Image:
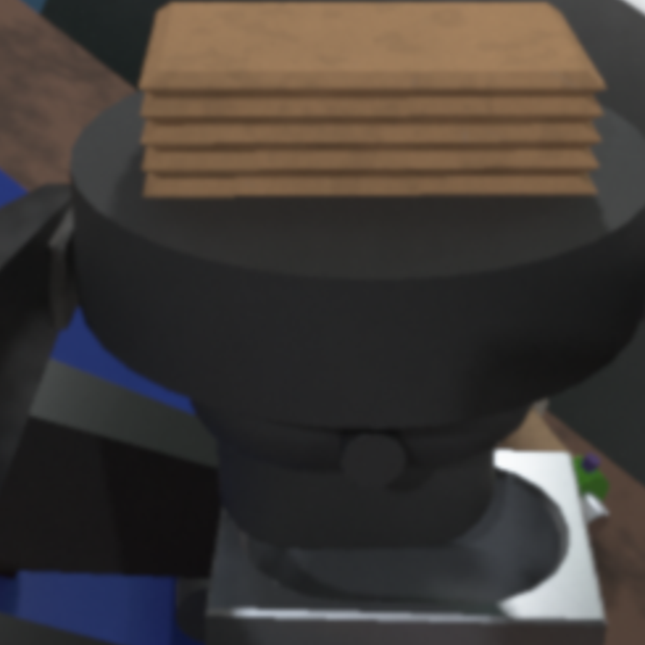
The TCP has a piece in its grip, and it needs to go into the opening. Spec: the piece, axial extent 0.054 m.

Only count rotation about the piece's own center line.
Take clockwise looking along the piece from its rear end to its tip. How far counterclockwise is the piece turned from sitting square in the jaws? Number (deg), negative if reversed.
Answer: 4
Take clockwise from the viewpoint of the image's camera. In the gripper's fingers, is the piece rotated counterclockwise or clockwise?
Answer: counterclockwise
